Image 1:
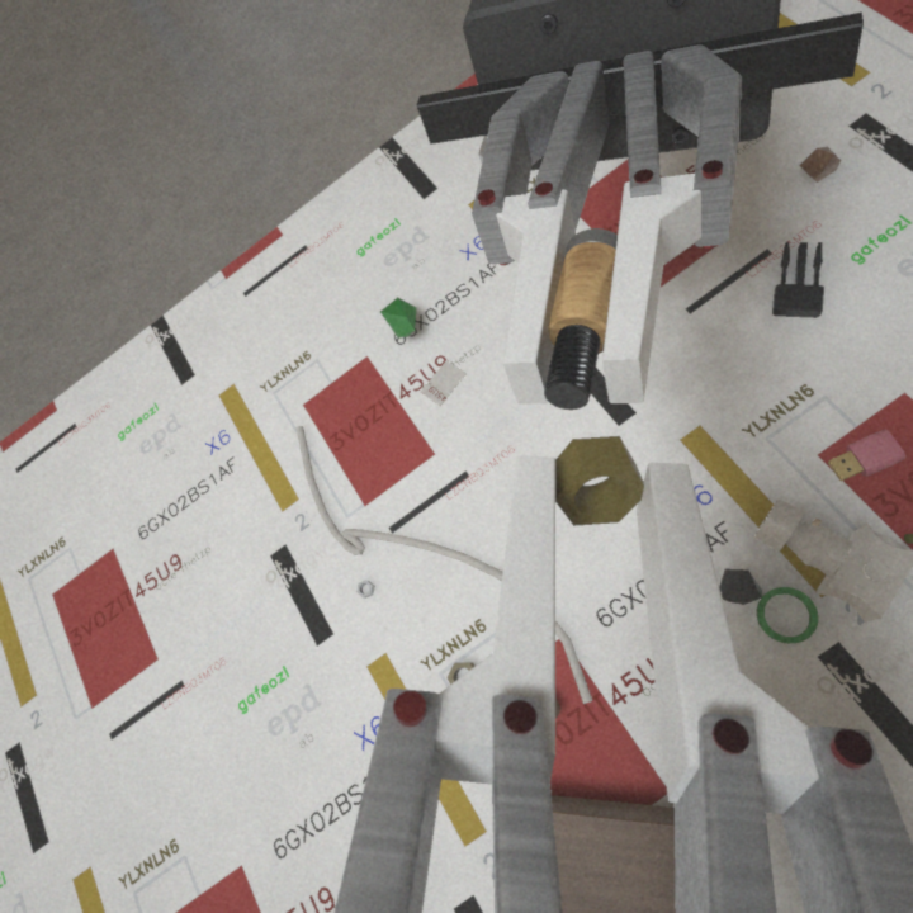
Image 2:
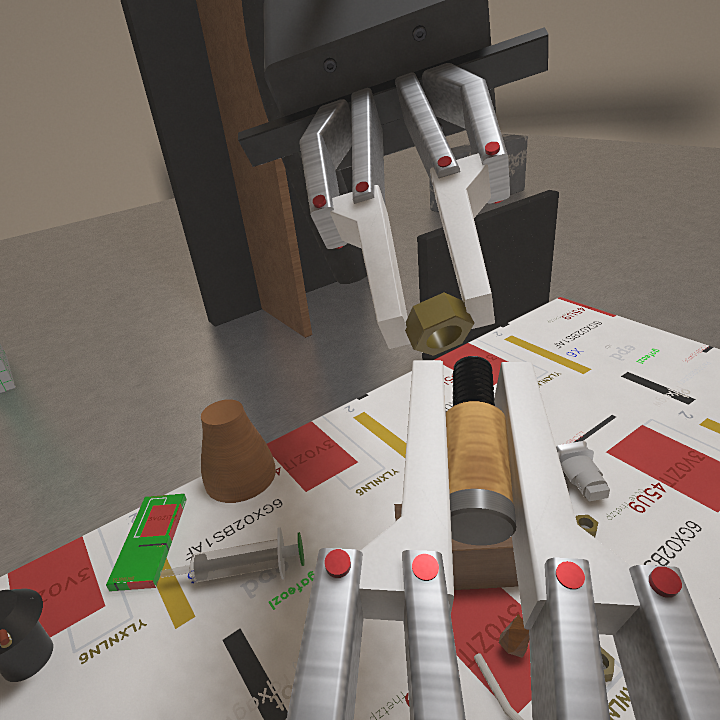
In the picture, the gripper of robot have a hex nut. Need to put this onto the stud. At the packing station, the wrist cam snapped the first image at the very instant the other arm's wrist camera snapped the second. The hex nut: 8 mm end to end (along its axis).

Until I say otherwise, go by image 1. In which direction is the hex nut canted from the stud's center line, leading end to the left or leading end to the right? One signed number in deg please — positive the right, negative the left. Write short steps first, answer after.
Leading end at [590, 466]
10 mm back along its center line: [603, 501]
If it were straight, that would be at [582, 510]
The difference has a component of 17.7 px to the right
At about 5.29 px/mm, that's 17.7 / 5.29 = 3.3 mm
Its rear end leans asin(3.3 / 10) = 19° that way, so its leading end points to the left
Answer: -19

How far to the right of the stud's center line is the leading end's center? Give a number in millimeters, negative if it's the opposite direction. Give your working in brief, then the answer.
Leading end at [590, 466], stud at [566, 397]
Gap along the axis ≈ 14.6 mm
Pushed straight on, it lands at [601, 407]
Its miss has a component of 36.7 px to the right
Scale that way ≈ 4.78 px/mm
Offset = 36.7 / 4.78 = 7.7 mm
Answer: 7.7

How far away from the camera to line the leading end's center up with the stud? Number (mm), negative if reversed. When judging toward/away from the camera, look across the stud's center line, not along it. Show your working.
Image 1: leading end at [590, 466], stud at [566, 397]
Image 2: leading end at [444, 337], stud at [472, 368]
Let g be the gap along the axis, d the offset away from image 1's camera, and s the offset to the right in image 1
s ≈ 7.7 mm
In image 1 it looks 12.7 mm out along the axis: 0.82 g + 0.57 d - 0.02 s = 12.7
In image 2 it looks 8.9 mm out along the axis: 0.73 g - 0.68 d - 0.09 s = 8.9
Solving: g = 14.6 mm, d = 1.6 mm
Answer: -1.6

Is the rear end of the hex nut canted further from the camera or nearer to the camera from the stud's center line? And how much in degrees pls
nearer, 20°

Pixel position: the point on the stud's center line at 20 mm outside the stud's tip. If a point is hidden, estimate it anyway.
[548, 479]

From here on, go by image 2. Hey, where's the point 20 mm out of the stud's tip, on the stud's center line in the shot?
[470, 316]

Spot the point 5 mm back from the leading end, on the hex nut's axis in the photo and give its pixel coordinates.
[437, 323]

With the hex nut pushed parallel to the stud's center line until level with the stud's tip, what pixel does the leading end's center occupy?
[443, 375]

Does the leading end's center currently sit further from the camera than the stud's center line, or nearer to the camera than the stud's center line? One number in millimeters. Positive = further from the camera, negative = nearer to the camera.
2.7

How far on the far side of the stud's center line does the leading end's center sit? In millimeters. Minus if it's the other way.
2.7
